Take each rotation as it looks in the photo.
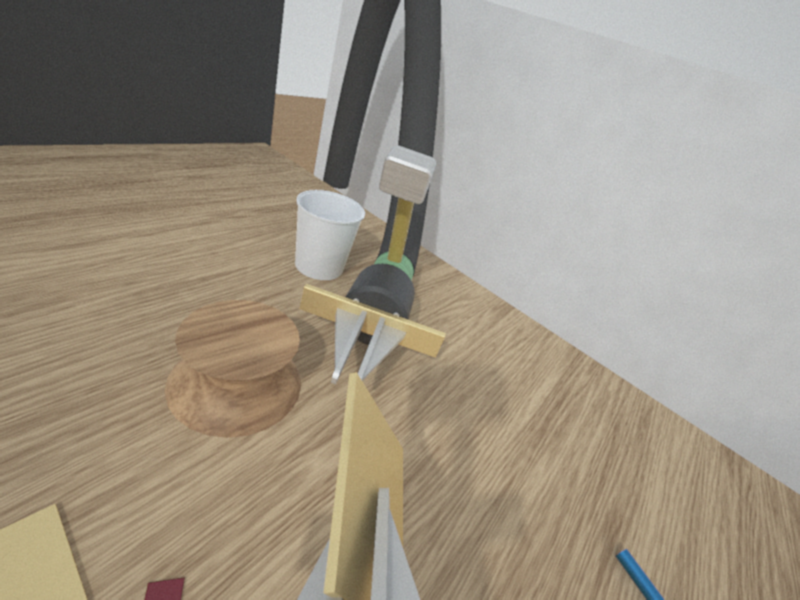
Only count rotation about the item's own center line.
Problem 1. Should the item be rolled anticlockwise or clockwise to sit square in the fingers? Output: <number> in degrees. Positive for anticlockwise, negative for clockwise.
-16

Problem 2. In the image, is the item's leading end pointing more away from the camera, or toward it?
away
